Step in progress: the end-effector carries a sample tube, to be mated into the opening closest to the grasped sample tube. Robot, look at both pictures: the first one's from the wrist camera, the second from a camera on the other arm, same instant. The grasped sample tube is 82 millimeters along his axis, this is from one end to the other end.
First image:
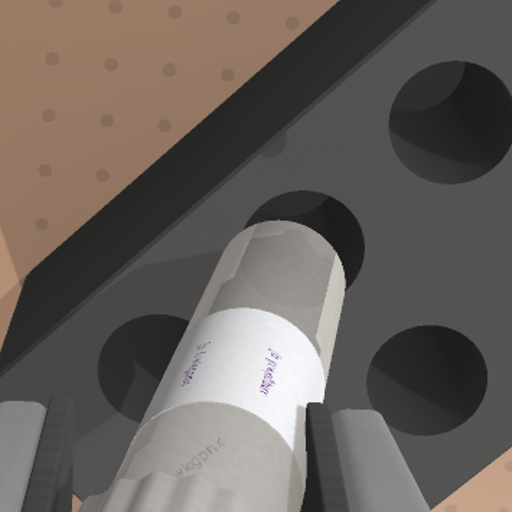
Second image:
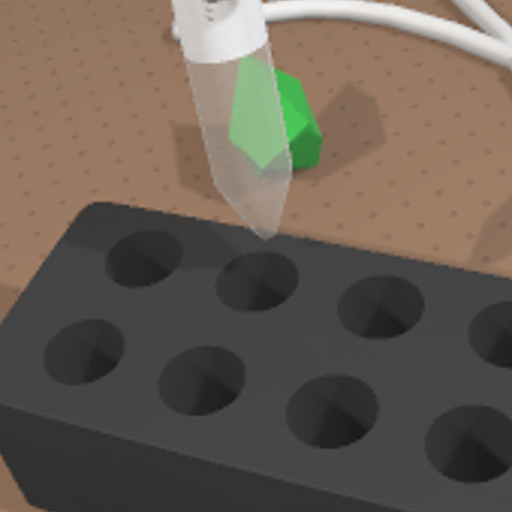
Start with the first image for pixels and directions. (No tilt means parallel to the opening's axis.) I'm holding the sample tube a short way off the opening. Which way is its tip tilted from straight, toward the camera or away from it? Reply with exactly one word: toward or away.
away
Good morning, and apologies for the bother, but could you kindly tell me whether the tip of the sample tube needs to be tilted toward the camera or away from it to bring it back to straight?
Toward
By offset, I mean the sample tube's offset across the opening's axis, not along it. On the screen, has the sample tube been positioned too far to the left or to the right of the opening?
It has been positioned too far to the left.
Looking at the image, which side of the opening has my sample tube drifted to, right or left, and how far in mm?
Left, 1.0 mm
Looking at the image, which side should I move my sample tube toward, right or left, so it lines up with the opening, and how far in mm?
Right, 1.0 mm
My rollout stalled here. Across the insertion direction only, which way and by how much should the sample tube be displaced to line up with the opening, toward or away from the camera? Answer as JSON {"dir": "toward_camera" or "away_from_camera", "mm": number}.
{"dir": "away_from_camera", "mm": 4.6}
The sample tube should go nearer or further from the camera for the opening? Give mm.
Further, 4.6 mm.
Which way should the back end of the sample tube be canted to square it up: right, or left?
It should be canted right.
